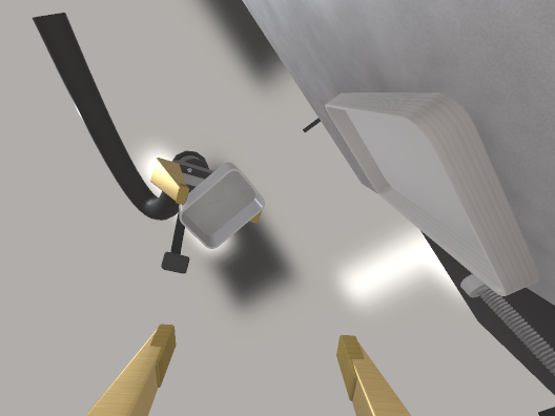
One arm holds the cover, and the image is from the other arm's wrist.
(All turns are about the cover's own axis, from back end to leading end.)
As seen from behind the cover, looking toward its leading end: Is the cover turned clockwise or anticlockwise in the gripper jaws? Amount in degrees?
32 degrees anticlockwise
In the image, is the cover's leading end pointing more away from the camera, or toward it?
toward
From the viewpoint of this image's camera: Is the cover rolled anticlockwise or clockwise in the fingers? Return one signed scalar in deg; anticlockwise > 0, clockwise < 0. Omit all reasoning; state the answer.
-32
